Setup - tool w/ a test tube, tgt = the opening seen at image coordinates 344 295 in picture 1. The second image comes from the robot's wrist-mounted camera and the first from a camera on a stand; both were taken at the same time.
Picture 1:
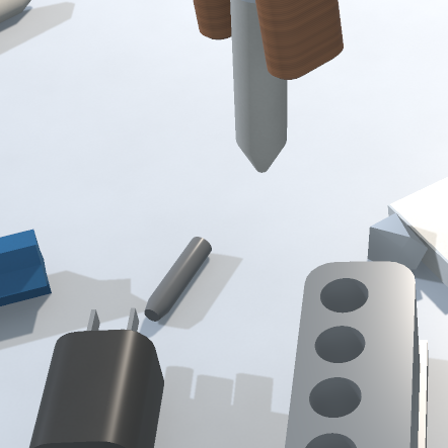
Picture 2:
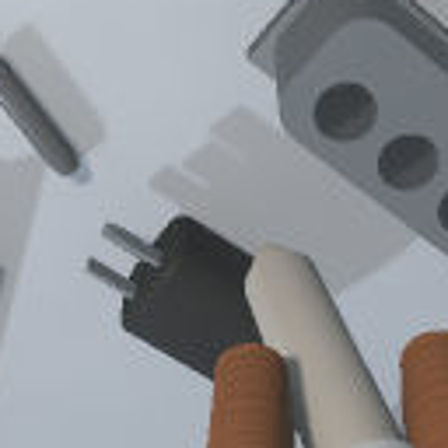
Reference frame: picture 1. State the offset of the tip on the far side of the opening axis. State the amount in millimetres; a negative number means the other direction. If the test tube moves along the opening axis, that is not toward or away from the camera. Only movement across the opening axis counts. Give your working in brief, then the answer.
Picture 1: tip at x=261, y=168, opening at x=344, y=295
Picture 2: tip at x=267, y=250, opening at x=345, y=112
Let g be the gap along the axis, d the offset away from picture 1's camera, and s the offset to the right in picture 1
s ≈ -18.4 mm
In picture 1 it looks 37.8 mm out along the axis: 0.7 g + 0.71 d + 0.02 s = 37.8
In picture 2 it looks 21.9 mm out along the axis: 0.39 g - 0.64 d - 0.66 s = 21.9
Solving: g = 43.3 mm, d = 11.1 mm
=> 11.1

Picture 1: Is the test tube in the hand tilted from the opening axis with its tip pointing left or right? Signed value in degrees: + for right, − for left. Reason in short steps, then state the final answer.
Tip at x=261, y=168
30 mm back along its center line: x=260, y=91
If it were straight, that would be at x=247, y=80
The difference has a component of 11.5 px right
At about 3.86 px/mm, that's 11.5 / 3.86 = 3.0 mm
Its rear end leans asin(3.0 / 30) = 6° that way, so its tip points left
=> -6

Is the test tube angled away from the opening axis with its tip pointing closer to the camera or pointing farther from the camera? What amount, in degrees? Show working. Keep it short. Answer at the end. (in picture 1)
Tip at x=261, y=168
30 mm back along its center line: x=260, y=91
If it were straight, that would be at x=247, y=80
The difference has a component of 10.9 px closer to the camera
At about 2.24 px/mm, that's 10.9 / 2.24 = 4.9 mm
Its rear end leans asin(4.9 / 30) = 9° that way, so its tip points farther from the camera
=> farther, 9 deg
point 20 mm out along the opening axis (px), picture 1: x=338, y=246
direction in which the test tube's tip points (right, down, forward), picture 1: [-0.09, 0.61, 0.79]
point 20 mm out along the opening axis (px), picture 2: x=354, y=149
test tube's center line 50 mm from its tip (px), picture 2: x=338, y=410
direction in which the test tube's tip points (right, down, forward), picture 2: [-0.21, -0.48, 0.85]
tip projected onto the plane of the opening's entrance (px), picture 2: x=263, y=157
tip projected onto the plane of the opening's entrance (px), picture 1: x=279, y=278
